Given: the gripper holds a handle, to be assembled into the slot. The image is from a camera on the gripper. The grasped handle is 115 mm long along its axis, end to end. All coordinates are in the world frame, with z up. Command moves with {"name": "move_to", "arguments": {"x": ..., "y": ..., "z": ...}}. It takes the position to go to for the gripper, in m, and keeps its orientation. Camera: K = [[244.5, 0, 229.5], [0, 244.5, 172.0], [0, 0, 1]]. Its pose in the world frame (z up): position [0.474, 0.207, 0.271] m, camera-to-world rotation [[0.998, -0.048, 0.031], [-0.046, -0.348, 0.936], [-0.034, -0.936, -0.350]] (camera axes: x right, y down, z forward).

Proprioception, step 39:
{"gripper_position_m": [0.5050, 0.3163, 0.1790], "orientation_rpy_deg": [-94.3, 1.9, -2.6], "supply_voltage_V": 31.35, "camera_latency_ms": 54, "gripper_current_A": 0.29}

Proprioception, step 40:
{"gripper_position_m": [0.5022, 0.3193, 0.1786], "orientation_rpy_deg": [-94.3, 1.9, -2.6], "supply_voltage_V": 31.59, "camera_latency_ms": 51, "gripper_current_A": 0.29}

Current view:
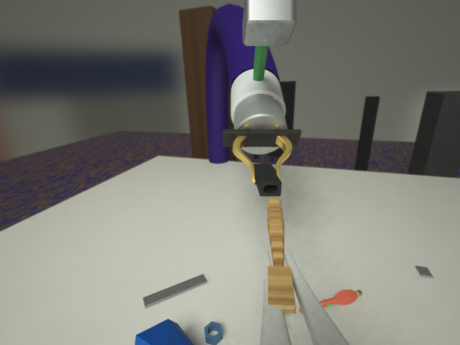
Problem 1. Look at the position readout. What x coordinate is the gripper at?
0.5022 m

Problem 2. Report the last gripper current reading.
0.29 A

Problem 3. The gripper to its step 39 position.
{"name": "move_to", "arguments": {"x": 0.5050, "y": 0.3163, "z": 0.1790}}

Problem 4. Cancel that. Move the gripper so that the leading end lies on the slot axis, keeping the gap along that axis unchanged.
{"name": "move_to", "arguments": {"x": 0.5014, "y": 0.3197, "z": 0.1835}}
